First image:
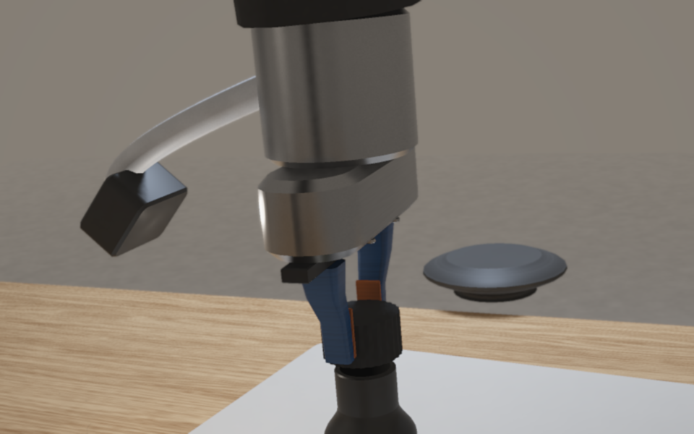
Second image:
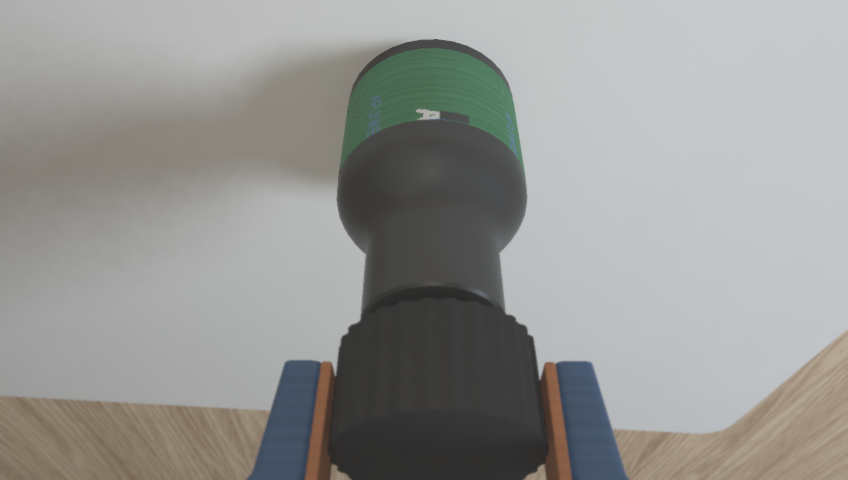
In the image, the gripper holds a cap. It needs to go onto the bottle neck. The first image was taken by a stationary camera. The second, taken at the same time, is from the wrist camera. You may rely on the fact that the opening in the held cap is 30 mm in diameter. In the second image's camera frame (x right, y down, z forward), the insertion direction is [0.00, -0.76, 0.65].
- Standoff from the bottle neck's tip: 6.3 mm

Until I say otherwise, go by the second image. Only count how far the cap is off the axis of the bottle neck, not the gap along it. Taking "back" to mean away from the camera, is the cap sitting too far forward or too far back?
too far forward

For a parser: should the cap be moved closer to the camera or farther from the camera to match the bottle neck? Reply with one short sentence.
It should be moved farther from the camera.
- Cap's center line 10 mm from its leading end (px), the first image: (361, 331)

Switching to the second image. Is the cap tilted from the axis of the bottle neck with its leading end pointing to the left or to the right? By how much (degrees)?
0°
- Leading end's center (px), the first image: (362, 352)

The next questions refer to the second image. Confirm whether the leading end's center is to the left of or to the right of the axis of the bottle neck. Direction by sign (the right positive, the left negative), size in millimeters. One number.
0.6
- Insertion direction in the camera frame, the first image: [0.08, 0.97, 0.23]
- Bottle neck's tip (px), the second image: (433, 327)
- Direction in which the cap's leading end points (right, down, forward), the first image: [0.08, 0.97, 0.22]
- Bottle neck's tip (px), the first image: (365, 366)
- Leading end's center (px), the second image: (436, 354)
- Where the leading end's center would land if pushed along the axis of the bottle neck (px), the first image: (363, 366)
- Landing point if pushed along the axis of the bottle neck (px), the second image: (436, 325)
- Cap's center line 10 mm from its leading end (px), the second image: (437, 405)
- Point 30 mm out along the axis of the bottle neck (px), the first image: (359, 302)

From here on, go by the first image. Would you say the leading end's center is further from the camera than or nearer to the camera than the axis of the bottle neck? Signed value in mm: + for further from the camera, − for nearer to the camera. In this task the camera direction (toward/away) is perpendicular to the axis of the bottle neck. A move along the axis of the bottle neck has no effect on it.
0.8

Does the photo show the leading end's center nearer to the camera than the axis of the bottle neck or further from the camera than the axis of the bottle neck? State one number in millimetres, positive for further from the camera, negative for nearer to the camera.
0.8
